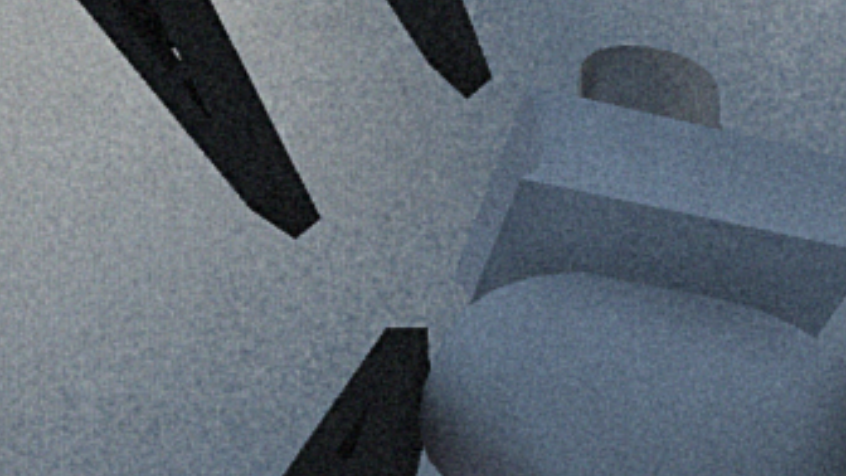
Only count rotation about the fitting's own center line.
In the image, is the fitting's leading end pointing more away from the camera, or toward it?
Away
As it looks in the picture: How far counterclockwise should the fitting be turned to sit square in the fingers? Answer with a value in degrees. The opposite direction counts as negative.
+18
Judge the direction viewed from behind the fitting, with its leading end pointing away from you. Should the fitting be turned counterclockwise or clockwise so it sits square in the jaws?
Counterclockwise
